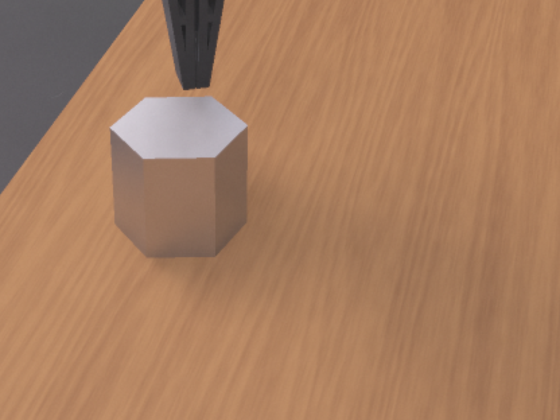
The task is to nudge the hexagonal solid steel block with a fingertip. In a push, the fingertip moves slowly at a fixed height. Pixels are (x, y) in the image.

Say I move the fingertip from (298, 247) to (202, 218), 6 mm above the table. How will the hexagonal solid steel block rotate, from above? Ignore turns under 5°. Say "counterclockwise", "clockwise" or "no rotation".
no rotation
